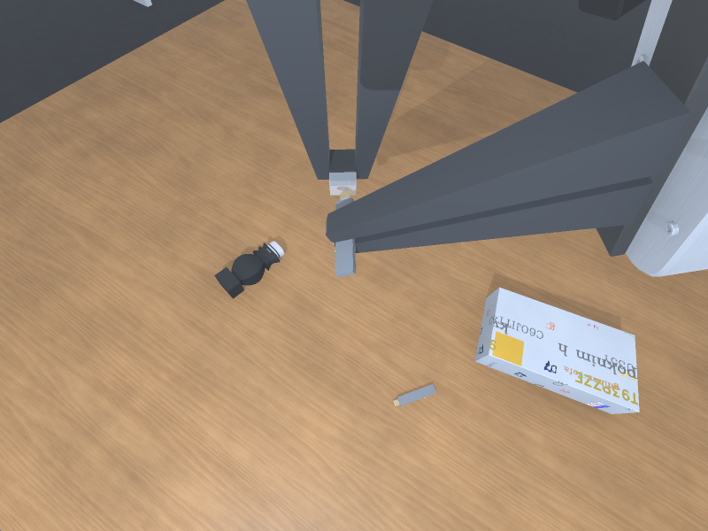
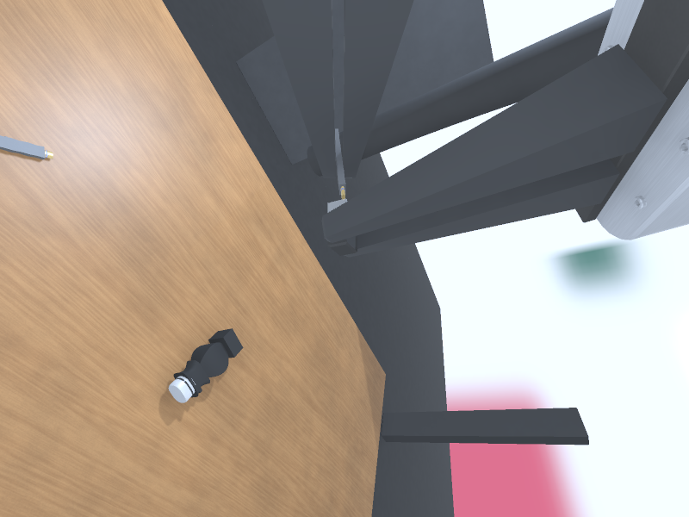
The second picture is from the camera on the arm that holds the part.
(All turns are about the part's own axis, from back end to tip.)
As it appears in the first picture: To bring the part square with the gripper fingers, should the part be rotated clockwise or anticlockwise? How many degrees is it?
0°
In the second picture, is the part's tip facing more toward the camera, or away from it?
toward
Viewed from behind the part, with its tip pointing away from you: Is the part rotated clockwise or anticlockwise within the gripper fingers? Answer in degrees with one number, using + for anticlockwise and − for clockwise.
0
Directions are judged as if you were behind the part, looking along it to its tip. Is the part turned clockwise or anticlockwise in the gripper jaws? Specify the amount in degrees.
0°
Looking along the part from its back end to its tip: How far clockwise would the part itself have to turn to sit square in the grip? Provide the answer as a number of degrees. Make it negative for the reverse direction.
0
